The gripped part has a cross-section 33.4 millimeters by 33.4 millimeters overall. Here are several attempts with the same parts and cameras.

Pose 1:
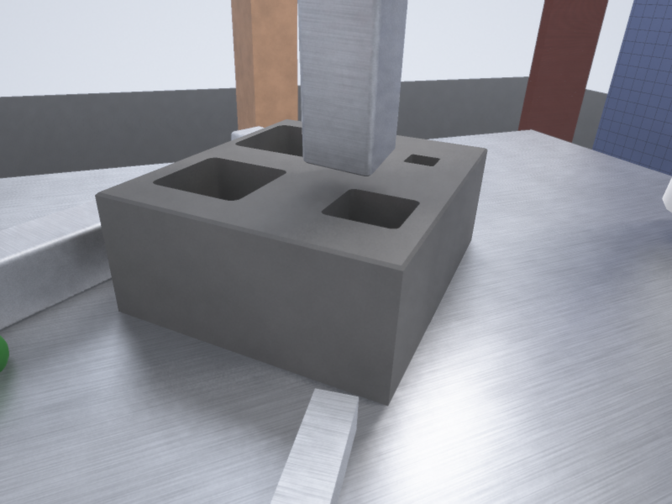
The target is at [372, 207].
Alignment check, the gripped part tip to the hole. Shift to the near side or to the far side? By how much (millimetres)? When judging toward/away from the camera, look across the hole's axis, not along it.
Near side, 26.3 mm
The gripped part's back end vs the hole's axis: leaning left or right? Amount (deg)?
Left, 1 degree
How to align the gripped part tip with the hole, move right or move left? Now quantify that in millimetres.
Right, 11.0 mm
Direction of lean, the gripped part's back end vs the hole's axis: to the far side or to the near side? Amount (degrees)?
Near side, 9 degrees

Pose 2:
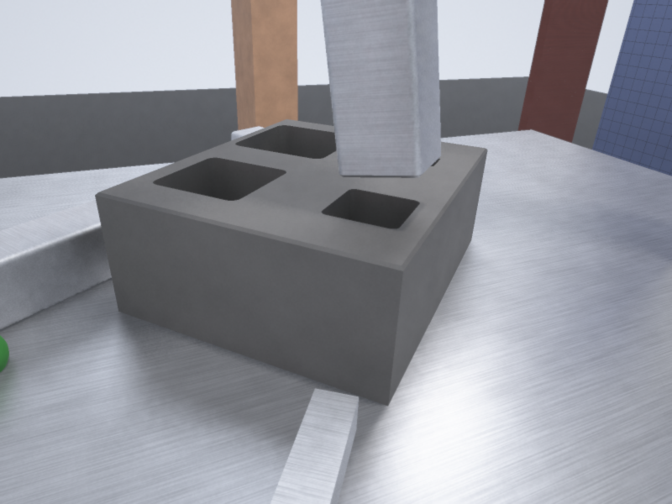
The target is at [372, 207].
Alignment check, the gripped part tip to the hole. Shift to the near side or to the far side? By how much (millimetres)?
Far side, 2.3 mm
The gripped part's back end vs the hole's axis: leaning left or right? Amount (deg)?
Left, 9 degrees
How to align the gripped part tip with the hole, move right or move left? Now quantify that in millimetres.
Left, 6.7 mm
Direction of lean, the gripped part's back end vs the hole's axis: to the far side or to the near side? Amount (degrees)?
Far side, 4 degrees

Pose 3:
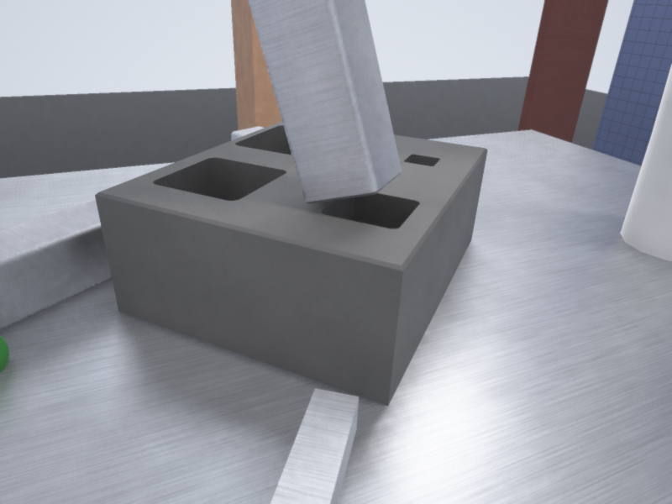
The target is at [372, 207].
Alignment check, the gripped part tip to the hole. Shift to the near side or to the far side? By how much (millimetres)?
Near side, 2.6 mm
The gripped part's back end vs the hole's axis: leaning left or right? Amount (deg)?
Left, 17 degrees
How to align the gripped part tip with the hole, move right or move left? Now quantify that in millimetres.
Right, 7.8 mm
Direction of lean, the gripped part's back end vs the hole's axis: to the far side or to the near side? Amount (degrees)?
Far side, 8 degrees

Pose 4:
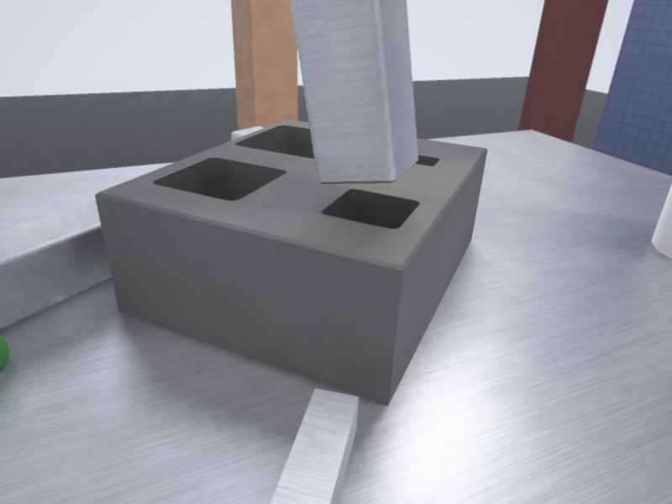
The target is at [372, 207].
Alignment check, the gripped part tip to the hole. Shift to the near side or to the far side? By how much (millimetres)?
Near side, 0.8 mm
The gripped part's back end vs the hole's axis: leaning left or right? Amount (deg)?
Left, 10 degrees
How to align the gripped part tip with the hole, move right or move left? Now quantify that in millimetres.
Right, 2.1 mm
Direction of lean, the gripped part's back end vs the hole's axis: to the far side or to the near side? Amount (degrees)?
Far side, 4 degrees

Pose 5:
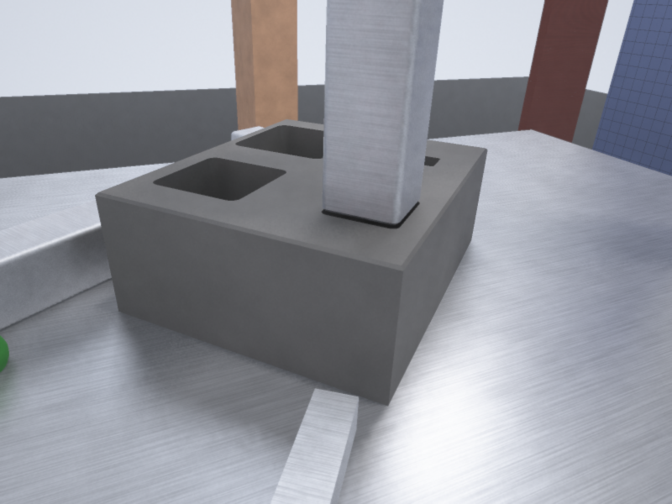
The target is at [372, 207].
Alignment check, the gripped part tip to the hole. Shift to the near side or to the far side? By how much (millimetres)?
0.0 mm
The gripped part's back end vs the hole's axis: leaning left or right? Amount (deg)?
0 degrees
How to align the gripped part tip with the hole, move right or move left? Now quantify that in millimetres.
0.0 mm
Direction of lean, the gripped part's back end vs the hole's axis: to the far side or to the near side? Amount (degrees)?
0 degrees

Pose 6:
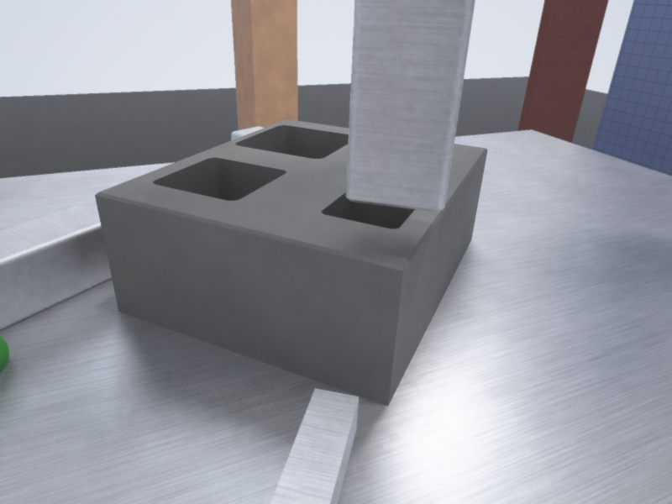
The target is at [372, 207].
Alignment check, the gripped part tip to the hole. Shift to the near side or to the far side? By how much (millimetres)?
Far side, 25.9 mm
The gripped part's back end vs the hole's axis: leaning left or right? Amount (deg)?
0 degrees
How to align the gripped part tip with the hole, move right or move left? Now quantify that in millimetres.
Left, 10.1 mm
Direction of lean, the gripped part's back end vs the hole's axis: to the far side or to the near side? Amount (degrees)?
0 degrees

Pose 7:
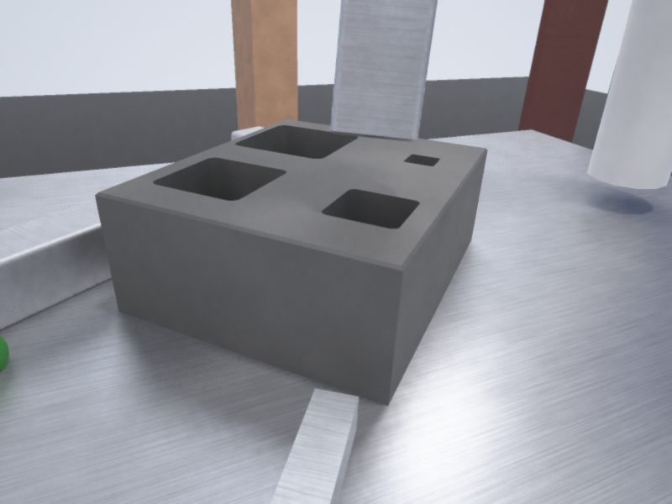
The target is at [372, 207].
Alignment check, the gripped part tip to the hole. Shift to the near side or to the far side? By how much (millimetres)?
Near side, 5.5 mm
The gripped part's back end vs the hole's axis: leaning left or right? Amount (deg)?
Right, 3 degrees
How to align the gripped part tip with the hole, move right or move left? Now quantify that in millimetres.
Right, 1.3 mm
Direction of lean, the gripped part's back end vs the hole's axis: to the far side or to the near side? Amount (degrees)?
Far side, 8 degrees

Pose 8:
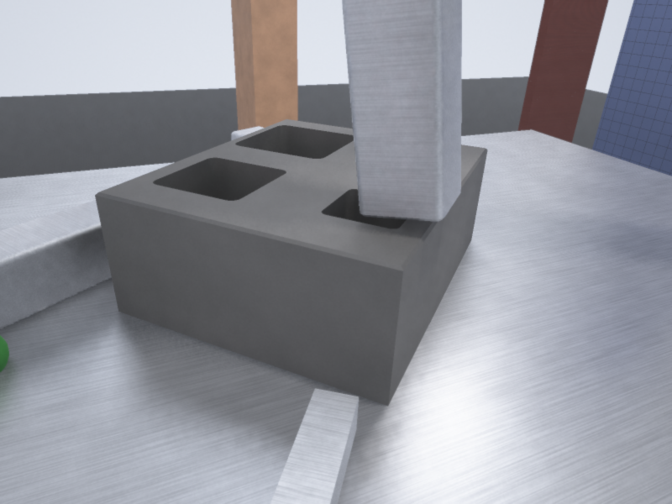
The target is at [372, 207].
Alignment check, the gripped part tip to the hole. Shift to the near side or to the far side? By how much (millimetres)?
Far side, 7.4 mm
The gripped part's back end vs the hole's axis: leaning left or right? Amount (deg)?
Left, 8 degrees
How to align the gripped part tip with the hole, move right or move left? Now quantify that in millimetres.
Left, 16.2 mm
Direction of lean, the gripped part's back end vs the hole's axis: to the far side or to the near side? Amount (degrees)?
Far side, 2 degrees
